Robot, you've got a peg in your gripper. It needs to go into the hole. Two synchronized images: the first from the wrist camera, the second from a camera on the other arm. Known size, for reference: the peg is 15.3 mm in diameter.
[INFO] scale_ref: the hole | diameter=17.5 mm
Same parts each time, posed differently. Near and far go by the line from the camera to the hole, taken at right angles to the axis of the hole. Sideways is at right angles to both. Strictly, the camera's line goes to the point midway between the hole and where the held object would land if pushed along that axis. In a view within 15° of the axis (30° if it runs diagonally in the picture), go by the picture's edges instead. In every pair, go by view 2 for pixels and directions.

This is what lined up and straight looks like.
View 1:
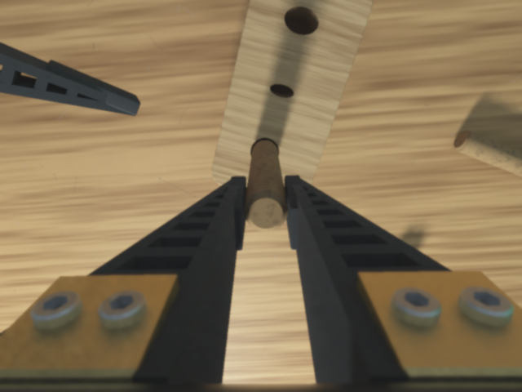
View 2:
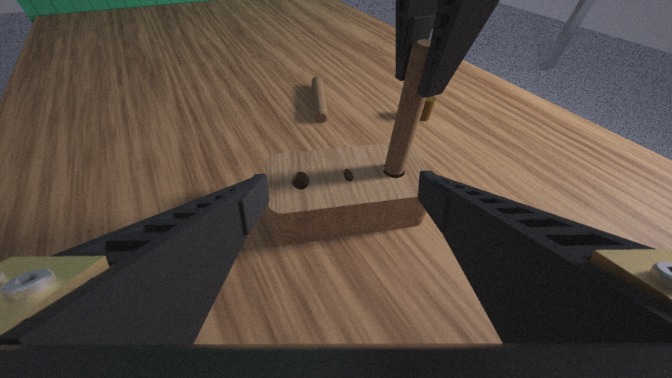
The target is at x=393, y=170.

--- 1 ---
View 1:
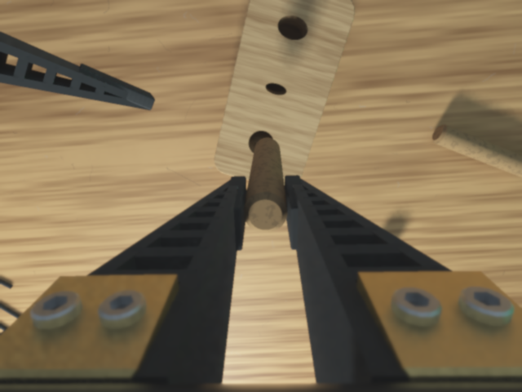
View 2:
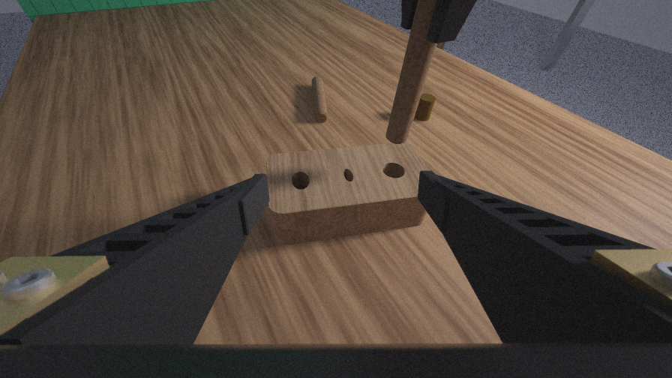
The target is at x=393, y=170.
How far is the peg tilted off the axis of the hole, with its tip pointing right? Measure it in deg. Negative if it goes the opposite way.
-1
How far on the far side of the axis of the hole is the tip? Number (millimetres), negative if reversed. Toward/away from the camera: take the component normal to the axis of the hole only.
1.5
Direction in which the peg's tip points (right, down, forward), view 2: [-0.06, 0.68, 0.73]

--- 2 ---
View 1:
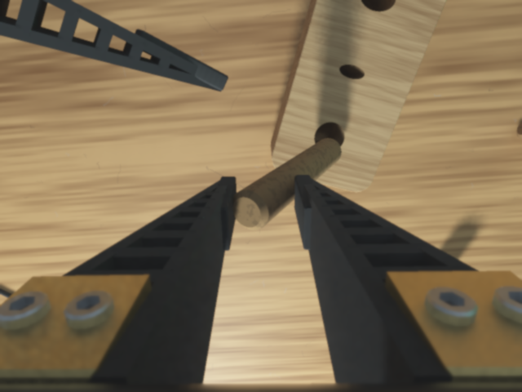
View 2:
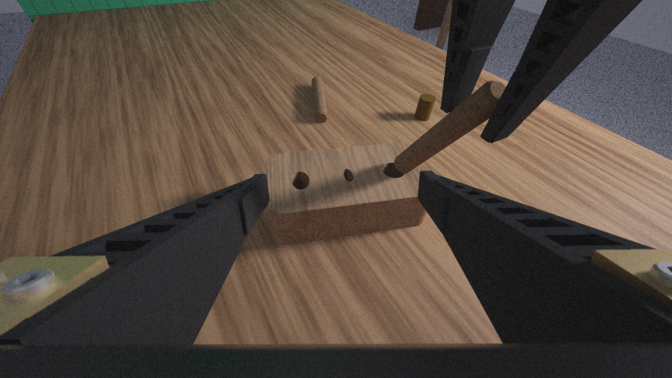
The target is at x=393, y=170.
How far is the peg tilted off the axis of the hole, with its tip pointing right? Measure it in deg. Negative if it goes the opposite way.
-21
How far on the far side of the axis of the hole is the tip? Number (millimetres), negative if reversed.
5.0
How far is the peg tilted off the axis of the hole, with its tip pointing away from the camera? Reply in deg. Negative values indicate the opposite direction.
19
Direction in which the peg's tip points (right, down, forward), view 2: [-0.28, 0.29, 0.91]

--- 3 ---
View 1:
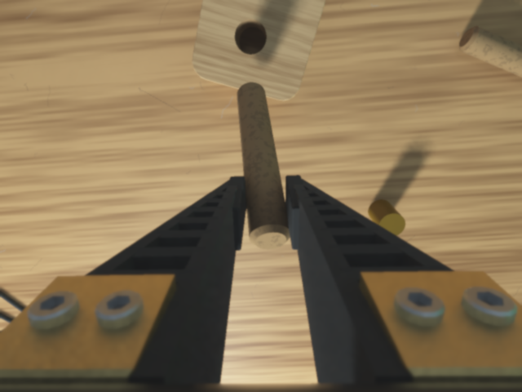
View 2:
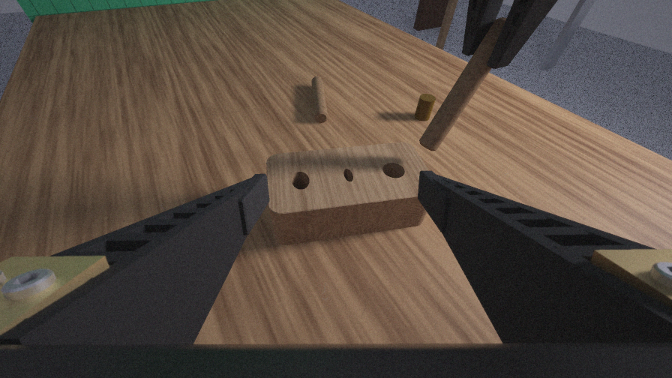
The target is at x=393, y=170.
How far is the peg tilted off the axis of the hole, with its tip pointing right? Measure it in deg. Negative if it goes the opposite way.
-15
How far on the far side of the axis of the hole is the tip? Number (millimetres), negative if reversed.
21.0
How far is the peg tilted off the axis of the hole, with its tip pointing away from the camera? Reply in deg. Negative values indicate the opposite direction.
-26
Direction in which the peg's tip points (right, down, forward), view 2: [-0.43, 0.80, 0.41]

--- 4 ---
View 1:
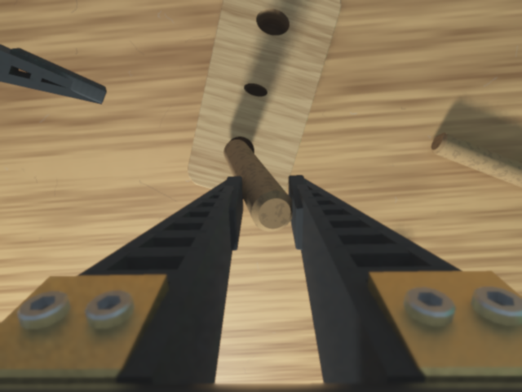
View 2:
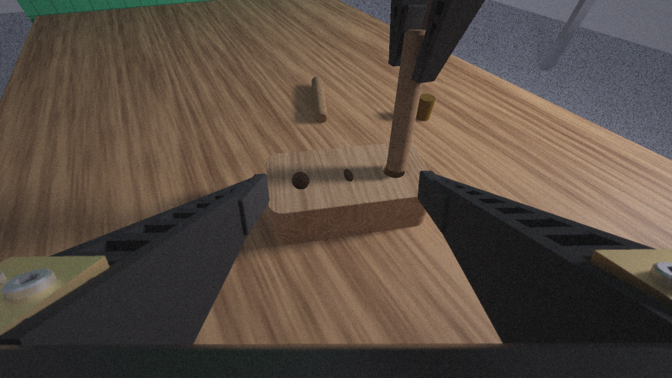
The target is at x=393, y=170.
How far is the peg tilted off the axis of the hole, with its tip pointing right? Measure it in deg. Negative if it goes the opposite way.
6
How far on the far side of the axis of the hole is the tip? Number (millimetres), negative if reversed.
-1.7
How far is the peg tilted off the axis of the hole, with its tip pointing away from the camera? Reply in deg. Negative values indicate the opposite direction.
-12
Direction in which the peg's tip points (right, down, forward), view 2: [-0.02, 0.83, 0.55]
